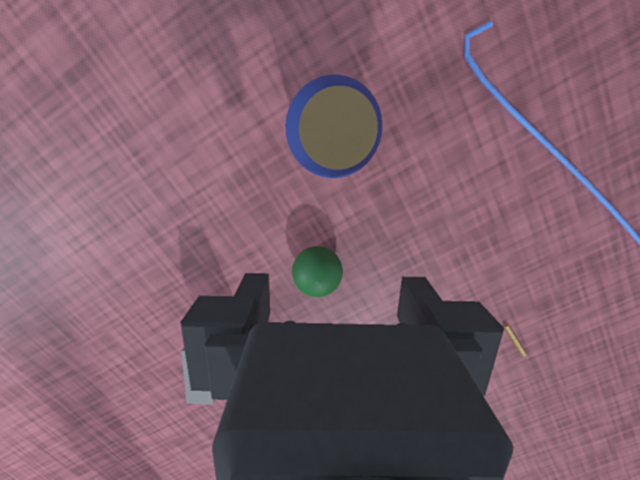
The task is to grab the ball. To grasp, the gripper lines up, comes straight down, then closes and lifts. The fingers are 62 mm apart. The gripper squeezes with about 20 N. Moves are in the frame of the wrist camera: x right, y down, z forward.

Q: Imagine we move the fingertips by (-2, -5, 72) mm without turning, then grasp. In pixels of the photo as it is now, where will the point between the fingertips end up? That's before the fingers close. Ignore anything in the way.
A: (326, 269)

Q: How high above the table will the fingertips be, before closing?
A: 22 mm

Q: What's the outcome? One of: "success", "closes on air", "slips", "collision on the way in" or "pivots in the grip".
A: success

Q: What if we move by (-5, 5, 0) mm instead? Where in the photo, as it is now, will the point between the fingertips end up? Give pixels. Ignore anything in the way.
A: (323, 304)

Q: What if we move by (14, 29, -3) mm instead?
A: (364, 357)

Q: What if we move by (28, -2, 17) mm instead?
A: (384, 285)

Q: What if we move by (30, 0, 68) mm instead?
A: (372, 277)

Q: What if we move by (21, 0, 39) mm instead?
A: (365, 283)

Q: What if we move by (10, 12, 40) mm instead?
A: (348, 302)
